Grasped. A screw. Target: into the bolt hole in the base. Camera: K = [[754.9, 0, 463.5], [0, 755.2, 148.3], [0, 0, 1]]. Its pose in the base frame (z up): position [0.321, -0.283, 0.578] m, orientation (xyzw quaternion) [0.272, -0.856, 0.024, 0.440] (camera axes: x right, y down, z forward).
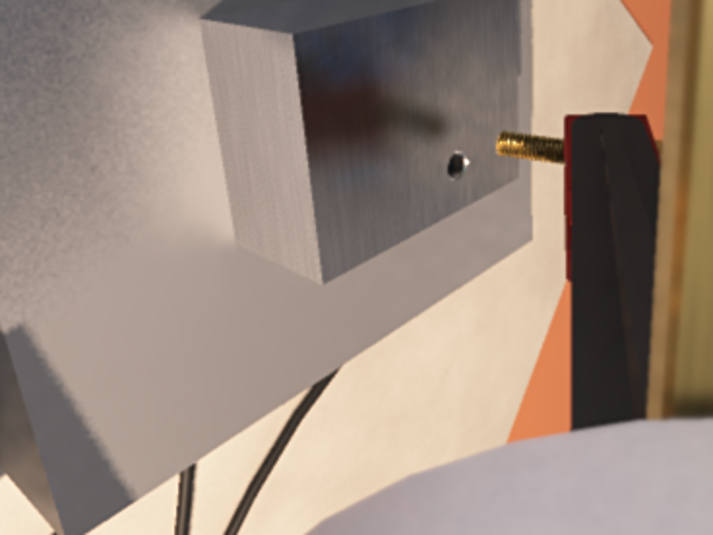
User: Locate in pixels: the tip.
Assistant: [501, 143]
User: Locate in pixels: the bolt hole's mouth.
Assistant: [457, 165]
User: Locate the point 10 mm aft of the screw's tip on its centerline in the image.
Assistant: [541, 148]
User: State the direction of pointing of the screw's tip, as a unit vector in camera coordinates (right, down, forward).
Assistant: [-0.86, -0.13, 0.50]
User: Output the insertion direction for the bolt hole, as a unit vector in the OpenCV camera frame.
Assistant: [-0.77, -0.20, 0.61]
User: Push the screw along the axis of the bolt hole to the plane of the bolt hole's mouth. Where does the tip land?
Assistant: [470, 135]
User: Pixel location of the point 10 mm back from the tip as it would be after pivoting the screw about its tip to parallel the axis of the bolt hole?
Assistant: [537, 151]
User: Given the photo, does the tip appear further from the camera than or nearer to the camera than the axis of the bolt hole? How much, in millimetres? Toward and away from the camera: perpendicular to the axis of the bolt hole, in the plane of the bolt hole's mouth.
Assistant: 2 mm further
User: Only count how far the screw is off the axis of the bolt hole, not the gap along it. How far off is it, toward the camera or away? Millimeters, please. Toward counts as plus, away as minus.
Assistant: -2 mm
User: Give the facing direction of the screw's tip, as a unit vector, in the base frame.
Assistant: [0.09, 0.13, -0.99]
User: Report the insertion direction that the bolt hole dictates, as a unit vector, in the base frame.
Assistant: [0.00, 0.00, -1.00]
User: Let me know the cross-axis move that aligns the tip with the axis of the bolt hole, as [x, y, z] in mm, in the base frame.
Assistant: [-1.1, 7.9, 0.0]
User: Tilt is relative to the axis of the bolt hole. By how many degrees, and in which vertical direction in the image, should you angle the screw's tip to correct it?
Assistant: 5° up
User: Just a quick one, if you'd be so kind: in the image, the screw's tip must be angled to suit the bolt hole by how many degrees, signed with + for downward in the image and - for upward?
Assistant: -5°
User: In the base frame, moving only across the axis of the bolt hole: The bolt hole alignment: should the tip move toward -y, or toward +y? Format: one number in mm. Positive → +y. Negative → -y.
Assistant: 8
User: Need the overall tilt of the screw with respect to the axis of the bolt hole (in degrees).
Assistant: 9
